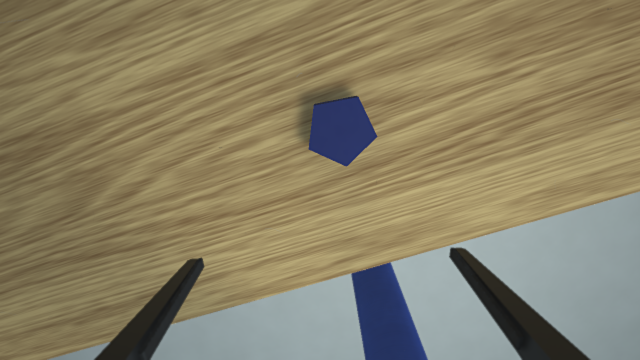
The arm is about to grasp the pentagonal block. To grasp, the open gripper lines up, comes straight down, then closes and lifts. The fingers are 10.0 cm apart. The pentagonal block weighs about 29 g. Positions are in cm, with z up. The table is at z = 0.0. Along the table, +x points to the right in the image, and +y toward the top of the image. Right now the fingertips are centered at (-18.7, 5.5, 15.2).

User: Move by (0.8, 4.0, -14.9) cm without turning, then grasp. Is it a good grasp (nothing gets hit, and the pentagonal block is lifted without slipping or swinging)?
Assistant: Yes.

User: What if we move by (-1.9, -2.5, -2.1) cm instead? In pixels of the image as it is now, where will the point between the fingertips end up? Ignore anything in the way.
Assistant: (287, 273)

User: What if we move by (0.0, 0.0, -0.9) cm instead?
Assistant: (325, 243)

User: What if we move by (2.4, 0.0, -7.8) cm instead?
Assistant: (358, 184)

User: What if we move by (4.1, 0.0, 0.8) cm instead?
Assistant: (433, 268)
